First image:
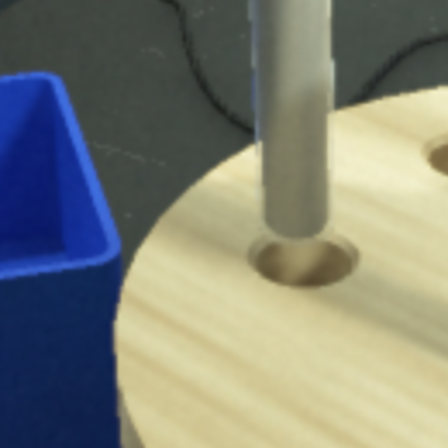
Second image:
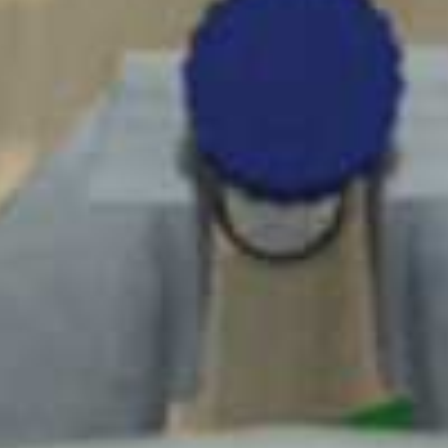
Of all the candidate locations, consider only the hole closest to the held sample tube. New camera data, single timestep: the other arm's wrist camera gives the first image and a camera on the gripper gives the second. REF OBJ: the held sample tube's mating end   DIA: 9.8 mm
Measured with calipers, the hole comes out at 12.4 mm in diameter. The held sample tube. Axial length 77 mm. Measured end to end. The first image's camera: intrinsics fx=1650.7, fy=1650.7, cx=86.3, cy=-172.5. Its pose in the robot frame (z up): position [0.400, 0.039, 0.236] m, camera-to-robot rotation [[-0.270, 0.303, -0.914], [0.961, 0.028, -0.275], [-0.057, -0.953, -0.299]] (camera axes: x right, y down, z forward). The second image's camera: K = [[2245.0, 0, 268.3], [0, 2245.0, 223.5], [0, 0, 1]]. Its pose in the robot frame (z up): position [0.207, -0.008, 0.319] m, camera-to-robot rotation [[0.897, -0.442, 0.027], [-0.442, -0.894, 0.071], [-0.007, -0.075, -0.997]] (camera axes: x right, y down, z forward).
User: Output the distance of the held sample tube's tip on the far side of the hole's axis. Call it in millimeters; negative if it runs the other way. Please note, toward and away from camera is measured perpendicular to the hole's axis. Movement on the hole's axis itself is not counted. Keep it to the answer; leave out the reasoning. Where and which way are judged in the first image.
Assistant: 0
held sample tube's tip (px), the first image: (296, 228)
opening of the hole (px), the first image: (303, 256)
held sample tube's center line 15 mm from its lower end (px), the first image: (293, 123)
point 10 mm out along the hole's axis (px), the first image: (301, 187)
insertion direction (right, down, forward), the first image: [0.06, 0.95, 0.30]
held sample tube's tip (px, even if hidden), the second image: (280, 198)
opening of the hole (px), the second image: (279, 192)
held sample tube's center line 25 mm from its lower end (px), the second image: (283, 171)
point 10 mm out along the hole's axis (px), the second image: (279, 182)
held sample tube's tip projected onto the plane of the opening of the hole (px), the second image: (280, 202)
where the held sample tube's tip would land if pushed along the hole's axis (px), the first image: (297, 254)
